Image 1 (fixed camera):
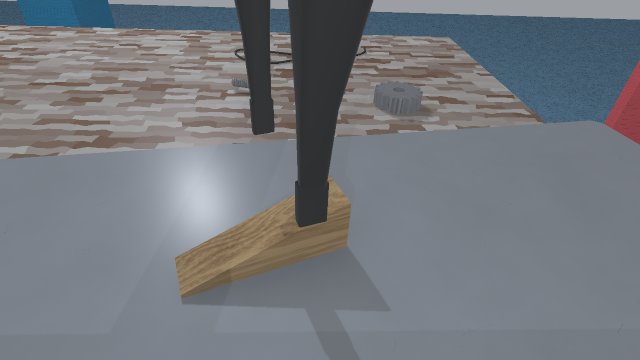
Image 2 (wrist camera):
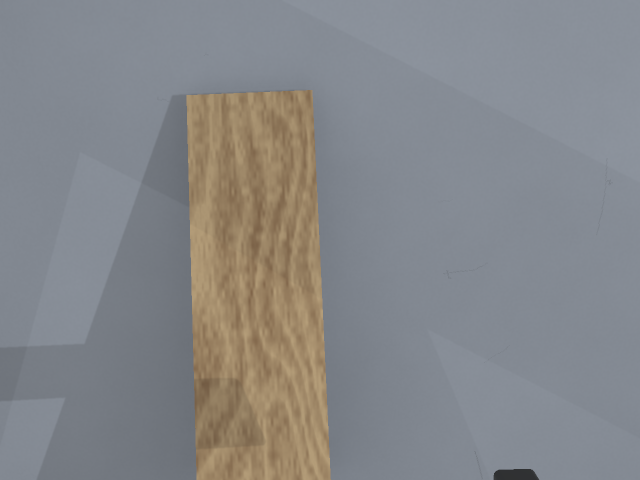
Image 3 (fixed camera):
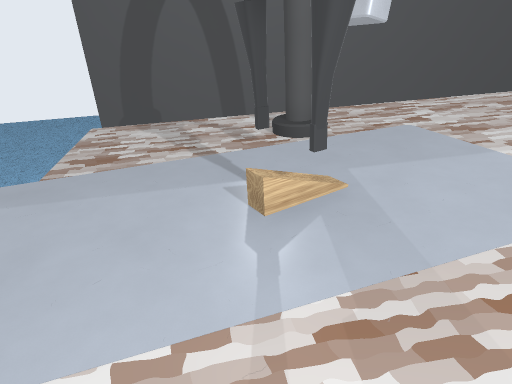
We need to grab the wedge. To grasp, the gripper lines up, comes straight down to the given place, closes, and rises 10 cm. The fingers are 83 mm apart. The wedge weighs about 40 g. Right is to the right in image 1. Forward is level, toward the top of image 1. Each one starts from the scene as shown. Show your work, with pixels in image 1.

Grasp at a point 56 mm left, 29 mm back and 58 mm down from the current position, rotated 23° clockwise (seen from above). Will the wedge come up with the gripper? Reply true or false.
Open fingertips: (160, 341) and (205, 225)
Their height above the table: 6 mm
Way in: clear.
The fingers overlap it by 3 mm from their tips.
They meet a corner or a slope.
That's too steep for friction to hold.
Answer: false

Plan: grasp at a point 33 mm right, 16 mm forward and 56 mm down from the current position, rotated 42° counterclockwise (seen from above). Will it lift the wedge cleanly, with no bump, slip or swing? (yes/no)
Open fingertips: (283, 204) and (392, 244)
Their height above the table: 8 mm
Way in: clear.
The fingers overlap it by 31 mm from their tips.
They meet a corner or a slope.
That's too steep for friction to hold.
Answer: no

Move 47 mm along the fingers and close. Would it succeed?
Open fingertips: (268, 190) and (307, 278)
Their height above the table: 17 mm
Way in: clear.
The fingers overlap it by 11 mm from their tips.
Width at the pads: 30 mm
Once gripped, the pads press on it head-on.
Weight: about 40 g
Center of mass: (285, 233), 1 mm horizontally from the middle of where it's gripped
The pads can hold that.
Answer: Yes
